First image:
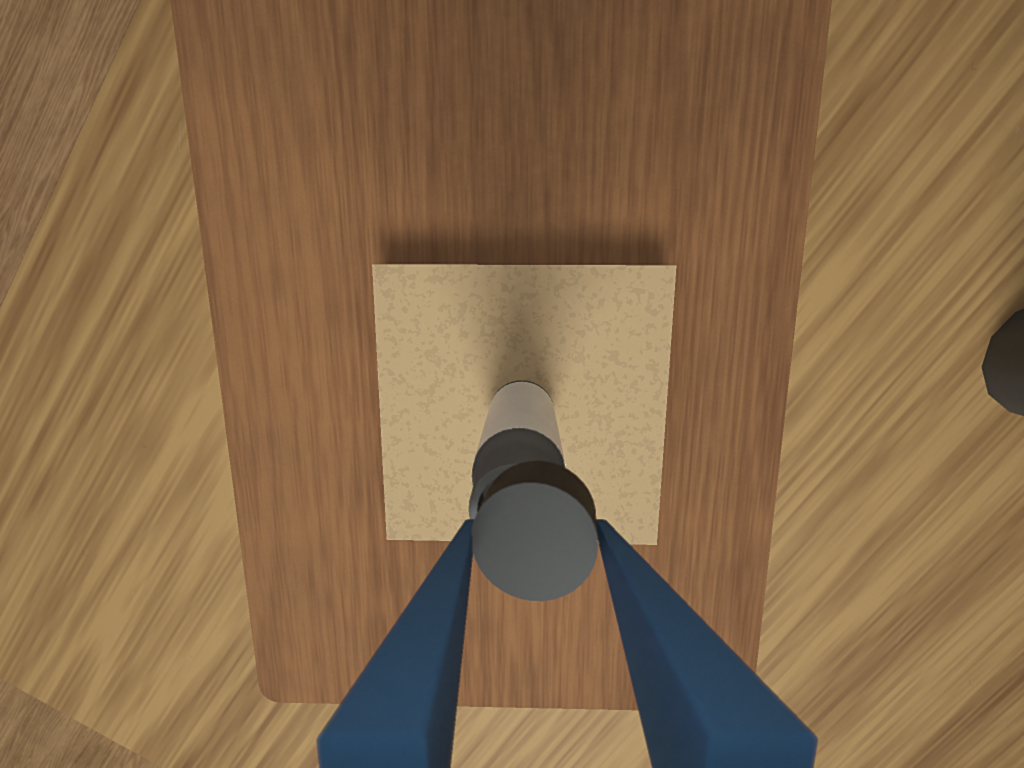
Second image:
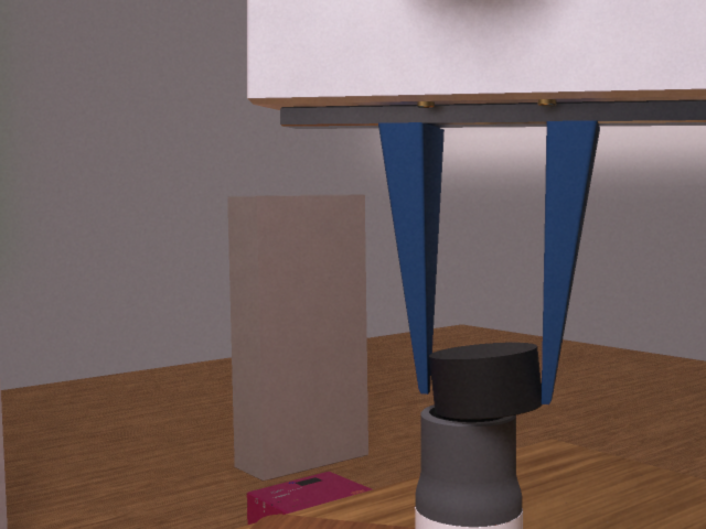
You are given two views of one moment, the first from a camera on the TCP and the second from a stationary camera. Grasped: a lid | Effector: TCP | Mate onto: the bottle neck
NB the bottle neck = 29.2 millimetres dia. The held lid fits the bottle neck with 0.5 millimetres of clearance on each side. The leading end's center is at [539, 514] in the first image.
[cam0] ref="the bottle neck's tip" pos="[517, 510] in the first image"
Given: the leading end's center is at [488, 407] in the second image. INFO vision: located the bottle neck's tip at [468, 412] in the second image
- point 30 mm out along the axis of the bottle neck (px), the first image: [514, 568]
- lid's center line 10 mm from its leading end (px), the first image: [536, 529]
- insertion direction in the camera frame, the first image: [0.03, -0.21, 0.98]
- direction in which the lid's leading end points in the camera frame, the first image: [0.14, -0.18, 0.97]
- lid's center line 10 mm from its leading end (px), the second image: [485, 375]
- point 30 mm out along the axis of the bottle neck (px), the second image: [467, 315]
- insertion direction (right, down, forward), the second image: [0.01, 1.00, 0.08]
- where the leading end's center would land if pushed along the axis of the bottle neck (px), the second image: [488, 413]
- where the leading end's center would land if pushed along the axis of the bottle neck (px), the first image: [538, 511]
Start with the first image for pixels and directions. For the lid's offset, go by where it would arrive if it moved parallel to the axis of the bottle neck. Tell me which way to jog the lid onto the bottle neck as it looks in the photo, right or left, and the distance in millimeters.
Left, 6.4 millimeters
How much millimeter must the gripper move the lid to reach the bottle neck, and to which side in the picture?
6.4 mm to the left
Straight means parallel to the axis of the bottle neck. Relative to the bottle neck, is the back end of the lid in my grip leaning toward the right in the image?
No
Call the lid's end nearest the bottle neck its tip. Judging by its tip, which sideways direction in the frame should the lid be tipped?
Left
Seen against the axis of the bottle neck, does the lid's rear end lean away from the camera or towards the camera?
towards
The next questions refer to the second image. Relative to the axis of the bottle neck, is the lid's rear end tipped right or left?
left
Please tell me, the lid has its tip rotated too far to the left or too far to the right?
Too far to the right.
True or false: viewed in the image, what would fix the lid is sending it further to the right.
False
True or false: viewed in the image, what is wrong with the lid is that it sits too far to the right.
True
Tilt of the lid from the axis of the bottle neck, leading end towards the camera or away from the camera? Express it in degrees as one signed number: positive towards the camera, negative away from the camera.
3
